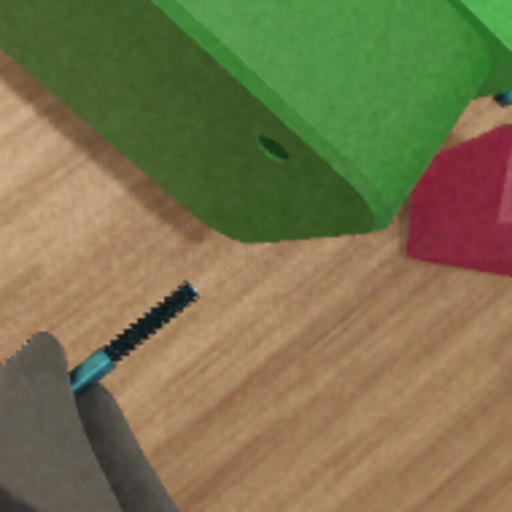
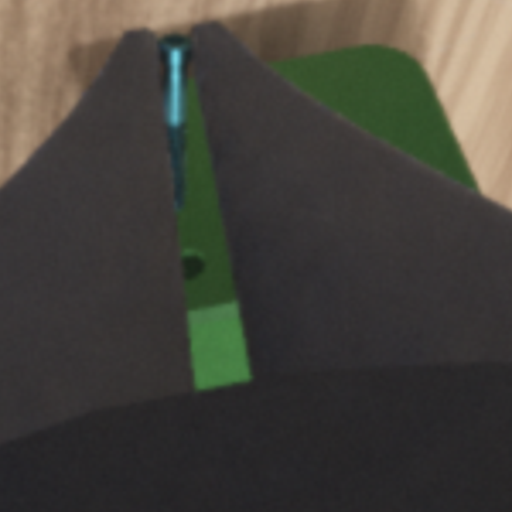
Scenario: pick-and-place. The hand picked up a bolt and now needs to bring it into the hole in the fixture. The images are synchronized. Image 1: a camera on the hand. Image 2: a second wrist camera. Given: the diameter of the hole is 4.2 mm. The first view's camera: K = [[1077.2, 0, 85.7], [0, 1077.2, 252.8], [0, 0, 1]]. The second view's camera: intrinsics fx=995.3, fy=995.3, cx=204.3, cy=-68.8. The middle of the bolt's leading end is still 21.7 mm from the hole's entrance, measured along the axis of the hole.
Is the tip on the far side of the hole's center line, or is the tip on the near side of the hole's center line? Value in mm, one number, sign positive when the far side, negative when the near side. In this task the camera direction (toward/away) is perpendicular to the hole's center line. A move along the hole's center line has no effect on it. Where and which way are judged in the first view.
-6.7
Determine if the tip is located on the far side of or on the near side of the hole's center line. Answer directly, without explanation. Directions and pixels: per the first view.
near side
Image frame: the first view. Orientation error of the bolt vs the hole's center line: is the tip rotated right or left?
right
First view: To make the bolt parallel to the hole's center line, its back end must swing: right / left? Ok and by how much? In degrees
16° right
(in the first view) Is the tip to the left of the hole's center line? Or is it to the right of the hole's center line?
right
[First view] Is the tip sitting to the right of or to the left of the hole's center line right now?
right
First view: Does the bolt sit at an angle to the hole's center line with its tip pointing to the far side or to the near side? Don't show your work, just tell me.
near side
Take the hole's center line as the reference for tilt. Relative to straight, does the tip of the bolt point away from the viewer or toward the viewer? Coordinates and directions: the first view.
toward
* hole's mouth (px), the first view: (272, 149)
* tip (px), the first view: (193, 288)
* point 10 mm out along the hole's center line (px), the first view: (227, 213)
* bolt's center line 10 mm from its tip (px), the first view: (122, 345)
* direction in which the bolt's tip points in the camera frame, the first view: [0.78, -0.63, 0.00]
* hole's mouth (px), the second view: (189, 264)
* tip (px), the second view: (173, 204)
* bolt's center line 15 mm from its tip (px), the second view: (174, 97)
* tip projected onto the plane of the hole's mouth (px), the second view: (198, 305)
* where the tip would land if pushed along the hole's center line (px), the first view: (298, 138)
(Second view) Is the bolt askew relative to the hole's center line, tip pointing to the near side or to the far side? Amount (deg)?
15° to the near side
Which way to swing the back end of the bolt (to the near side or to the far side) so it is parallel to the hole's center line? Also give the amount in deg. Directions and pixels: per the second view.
15° to the near side
